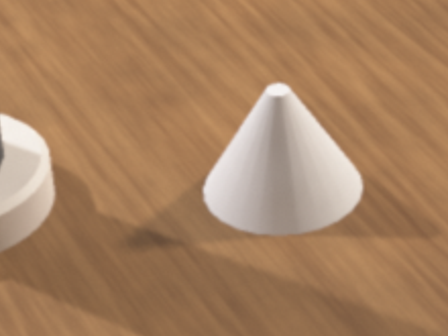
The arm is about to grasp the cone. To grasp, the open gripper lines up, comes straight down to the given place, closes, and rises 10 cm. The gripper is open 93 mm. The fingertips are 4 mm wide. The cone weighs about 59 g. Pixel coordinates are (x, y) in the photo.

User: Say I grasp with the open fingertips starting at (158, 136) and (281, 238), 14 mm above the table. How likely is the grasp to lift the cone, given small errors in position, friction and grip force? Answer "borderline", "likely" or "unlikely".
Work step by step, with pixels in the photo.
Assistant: Way in: clear.
Between the pads: nothing. They close 3 mm to the side of it.
Answer: unlikely
